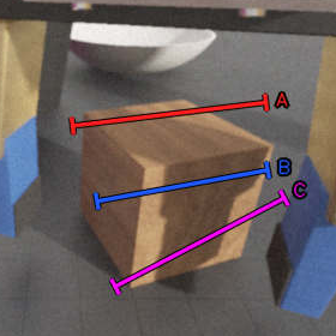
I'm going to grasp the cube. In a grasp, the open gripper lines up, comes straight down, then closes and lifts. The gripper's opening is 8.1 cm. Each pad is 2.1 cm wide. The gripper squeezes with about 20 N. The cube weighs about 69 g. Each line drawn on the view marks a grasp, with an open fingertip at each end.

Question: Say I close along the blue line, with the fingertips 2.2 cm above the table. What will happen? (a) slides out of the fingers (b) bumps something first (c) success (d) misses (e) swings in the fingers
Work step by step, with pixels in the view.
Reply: Open fingertips: (97, 201) and (267, 170)
Way in: clear.
The fingers overlap it by 2.7 cm from their tips.
Width at the pads: 4.8 cm
Once gripped, the pads press on it head-on.
Weight: about 69 g
Center of mass: (160, 182), 0.1 cm horizontally from the middle of where it's gripped
The pads can hold that.
Answer: c
